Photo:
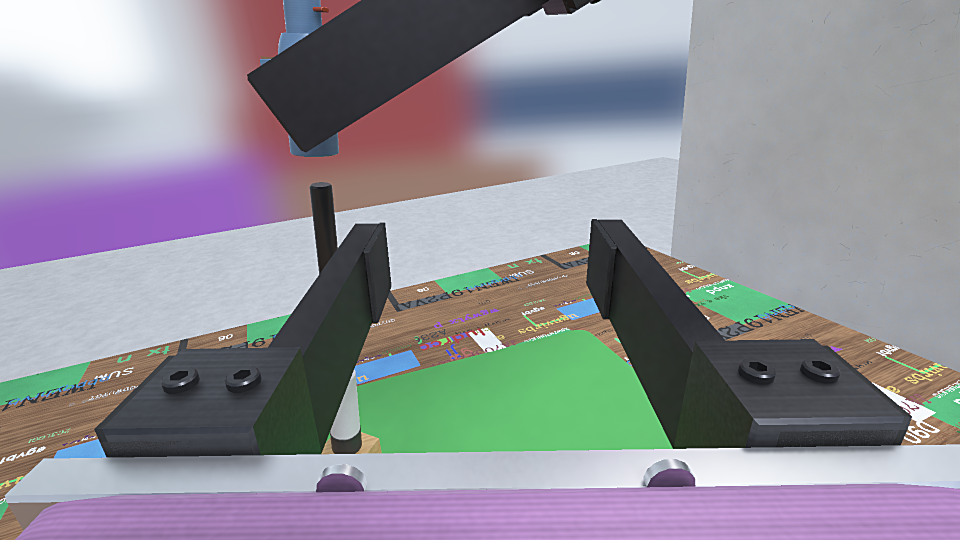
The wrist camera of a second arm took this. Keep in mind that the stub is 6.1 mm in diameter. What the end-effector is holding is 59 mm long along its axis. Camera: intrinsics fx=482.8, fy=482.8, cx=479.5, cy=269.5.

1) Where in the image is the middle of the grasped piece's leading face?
(315, 153)
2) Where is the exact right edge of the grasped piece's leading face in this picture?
(339, 153)
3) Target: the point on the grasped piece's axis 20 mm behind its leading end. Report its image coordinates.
(308, 71)
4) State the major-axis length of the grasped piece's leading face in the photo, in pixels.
49
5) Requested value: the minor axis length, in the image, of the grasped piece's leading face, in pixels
8
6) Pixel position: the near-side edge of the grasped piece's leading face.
(315, 157)
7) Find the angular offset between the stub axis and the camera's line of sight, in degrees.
75
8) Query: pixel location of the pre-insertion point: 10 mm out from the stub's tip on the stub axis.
(316, 148)
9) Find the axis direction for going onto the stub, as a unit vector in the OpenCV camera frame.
[-0.04, 0.91, 0.42]
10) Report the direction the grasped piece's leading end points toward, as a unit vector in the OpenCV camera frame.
[-0.04, 0.92, 0.39]
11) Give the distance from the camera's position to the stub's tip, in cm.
14.3 cm
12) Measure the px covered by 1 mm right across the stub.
3.8
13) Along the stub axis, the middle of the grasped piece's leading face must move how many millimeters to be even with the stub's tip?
9.4 mm
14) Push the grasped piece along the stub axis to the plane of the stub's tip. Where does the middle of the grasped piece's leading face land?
(318, 187)
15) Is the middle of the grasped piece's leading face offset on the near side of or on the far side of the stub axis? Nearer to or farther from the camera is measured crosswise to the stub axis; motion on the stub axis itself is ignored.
Near side
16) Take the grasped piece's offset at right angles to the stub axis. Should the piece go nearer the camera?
No
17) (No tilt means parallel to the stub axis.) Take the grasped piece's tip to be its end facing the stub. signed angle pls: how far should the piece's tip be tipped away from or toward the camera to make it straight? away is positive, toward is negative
+2°
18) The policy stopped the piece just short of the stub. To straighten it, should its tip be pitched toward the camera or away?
Its tip should be pitched away from the camera.
